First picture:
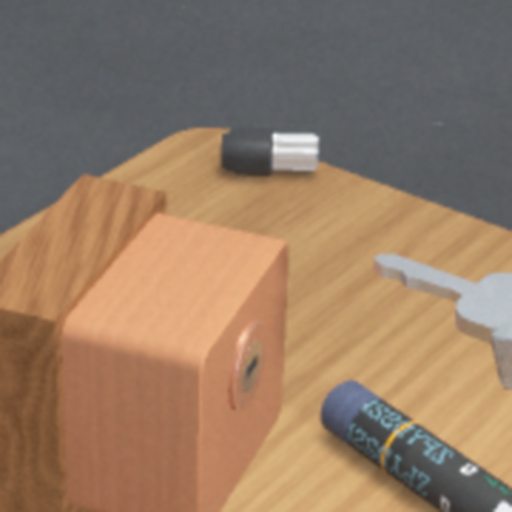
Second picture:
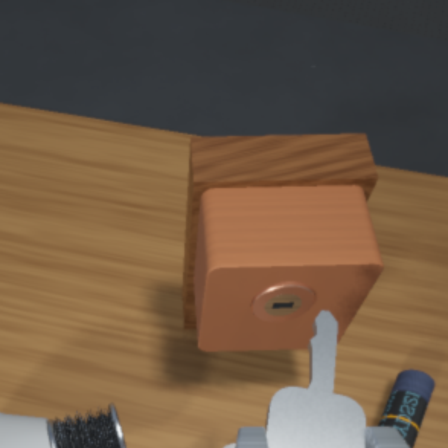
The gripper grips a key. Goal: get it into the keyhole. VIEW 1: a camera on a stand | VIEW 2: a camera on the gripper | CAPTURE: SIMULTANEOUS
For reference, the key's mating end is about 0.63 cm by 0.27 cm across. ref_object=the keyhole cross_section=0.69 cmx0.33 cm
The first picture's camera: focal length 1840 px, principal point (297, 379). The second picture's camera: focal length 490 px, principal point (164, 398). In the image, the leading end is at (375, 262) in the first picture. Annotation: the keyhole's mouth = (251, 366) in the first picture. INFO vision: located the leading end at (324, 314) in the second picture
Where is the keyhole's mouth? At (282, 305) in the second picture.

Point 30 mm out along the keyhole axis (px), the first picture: (380, 396)
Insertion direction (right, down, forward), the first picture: [-0.94, -0.22, 0.25]

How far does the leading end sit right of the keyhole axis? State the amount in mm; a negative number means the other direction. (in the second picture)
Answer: 10.6
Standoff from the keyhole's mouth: 27.0 mm
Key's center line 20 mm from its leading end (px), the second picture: (318, 385)
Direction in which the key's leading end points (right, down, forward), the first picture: [-0.84, -0.34, 0.42]
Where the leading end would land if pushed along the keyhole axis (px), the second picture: (307, 230)
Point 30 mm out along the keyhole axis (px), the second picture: (295, 386)

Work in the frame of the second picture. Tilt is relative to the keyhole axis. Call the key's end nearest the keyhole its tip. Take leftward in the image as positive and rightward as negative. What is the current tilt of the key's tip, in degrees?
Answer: -13°
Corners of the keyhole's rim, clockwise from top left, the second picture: (273, 302), (294, 302), (292, 308), (271, 308)

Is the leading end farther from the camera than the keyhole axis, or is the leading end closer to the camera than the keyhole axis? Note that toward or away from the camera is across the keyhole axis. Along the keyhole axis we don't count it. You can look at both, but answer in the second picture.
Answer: Closer
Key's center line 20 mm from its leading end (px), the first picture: (459, 292)
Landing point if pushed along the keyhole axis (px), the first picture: (254, 236)

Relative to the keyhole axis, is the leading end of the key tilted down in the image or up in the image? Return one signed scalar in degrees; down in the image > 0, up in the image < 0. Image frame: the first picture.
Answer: -8

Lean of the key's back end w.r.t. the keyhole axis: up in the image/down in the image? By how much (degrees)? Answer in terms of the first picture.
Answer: 8° down
